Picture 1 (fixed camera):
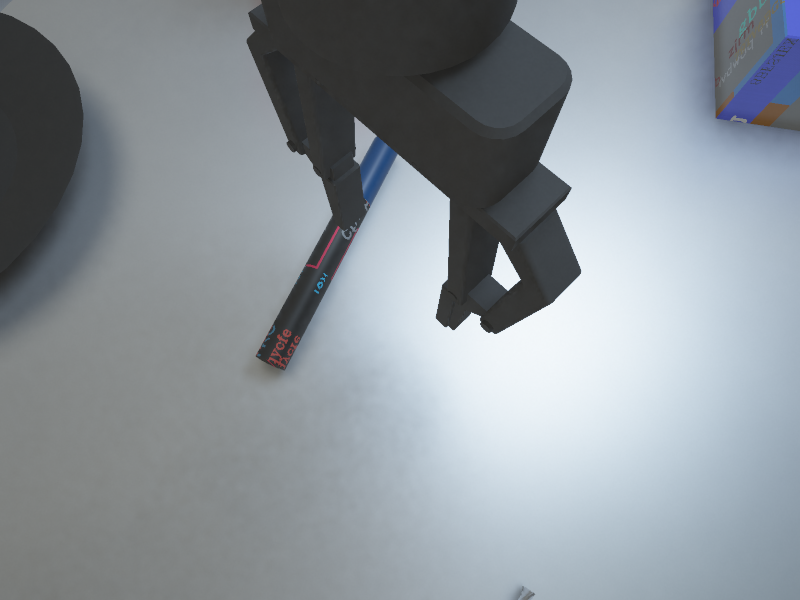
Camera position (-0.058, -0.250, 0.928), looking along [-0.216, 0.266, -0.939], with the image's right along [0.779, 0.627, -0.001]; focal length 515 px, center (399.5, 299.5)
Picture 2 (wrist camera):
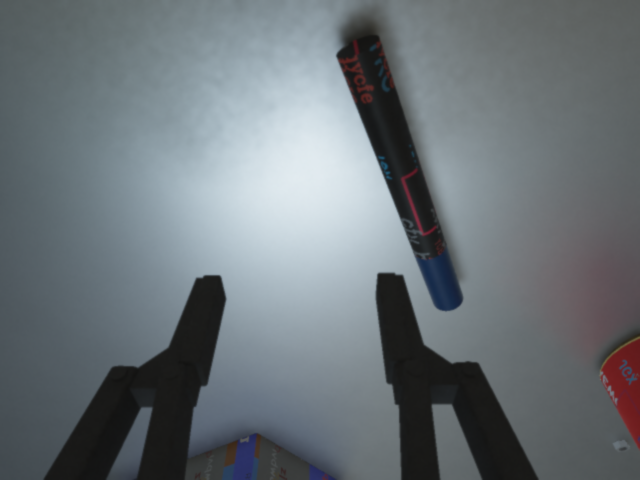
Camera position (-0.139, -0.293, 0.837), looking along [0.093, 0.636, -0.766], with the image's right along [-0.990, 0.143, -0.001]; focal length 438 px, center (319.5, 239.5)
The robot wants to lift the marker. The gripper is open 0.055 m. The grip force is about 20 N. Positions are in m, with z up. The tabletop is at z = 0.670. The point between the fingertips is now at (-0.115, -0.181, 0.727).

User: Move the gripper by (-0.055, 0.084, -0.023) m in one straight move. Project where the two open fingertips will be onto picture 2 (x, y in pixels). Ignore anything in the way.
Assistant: (381, 357) and (489, 356)

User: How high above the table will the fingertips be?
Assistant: 0.034 m

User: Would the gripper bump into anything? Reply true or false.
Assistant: false
